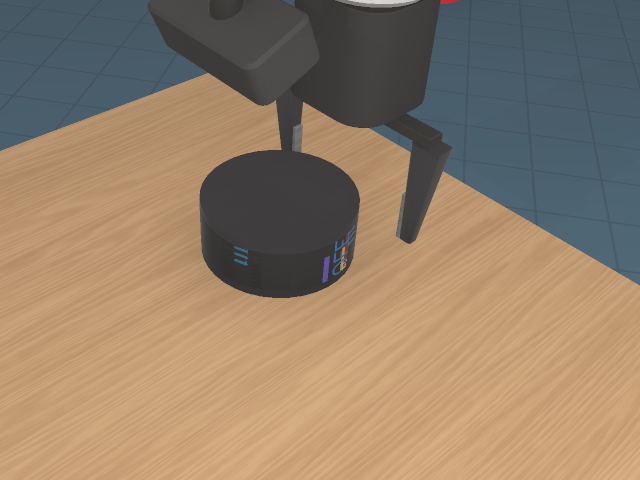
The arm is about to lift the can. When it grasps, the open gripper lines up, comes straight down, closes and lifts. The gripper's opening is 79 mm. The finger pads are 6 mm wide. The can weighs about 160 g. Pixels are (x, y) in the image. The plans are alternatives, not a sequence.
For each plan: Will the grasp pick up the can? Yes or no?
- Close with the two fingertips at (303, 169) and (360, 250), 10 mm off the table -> No
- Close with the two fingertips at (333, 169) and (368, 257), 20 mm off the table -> No
